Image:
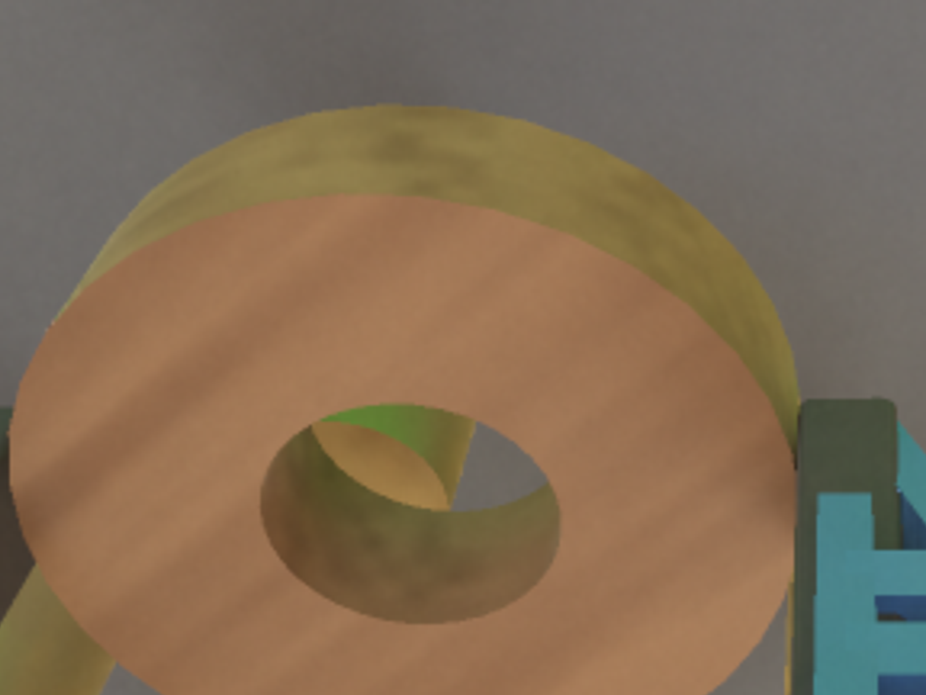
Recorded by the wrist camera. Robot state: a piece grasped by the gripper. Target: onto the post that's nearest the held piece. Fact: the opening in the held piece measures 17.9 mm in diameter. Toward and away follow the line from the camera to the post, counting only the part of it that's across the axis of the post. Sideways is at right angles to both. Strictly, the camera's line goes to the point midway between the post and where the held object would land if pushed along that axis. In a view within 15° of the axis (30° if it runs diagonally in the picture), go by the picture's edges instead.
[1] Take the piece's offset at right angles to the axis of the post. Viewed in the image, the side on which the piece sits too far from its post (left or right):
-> Right
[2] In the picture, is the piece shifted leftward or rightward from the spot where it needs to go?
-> It's shifted rightward.
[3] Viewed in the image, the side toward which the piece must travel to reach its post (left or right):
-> Left
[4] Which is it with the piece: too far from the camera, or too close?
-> Too close to the camera, 17.6 mm.
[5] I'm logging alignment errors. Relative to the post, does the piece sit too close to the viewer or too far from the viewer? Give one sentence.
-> It sits too close to the viewer.
